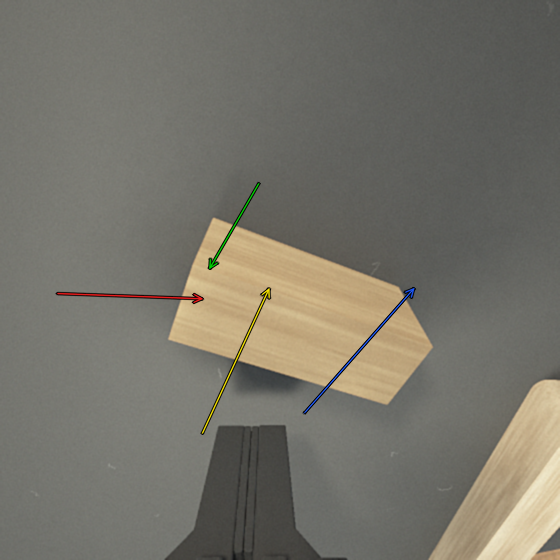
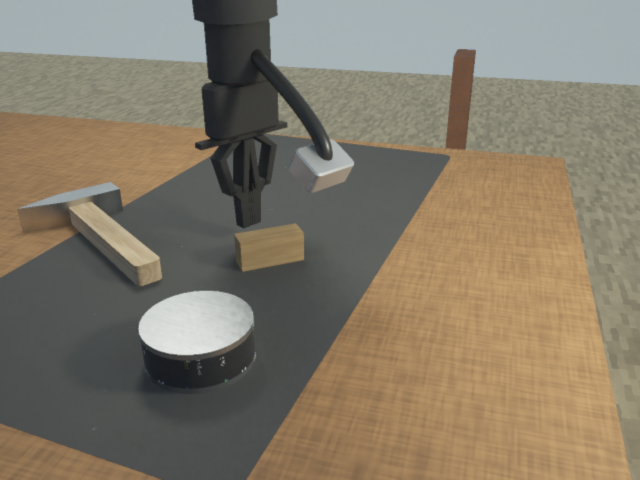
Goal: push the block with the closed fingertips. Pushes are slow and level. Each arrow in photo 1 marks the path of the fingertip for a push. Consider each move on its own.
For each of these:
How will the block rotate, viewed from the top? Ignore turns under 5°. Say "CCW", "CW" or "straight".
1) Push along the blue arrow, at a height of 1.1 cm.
CCW
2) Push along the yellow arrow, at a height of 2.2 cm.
CW
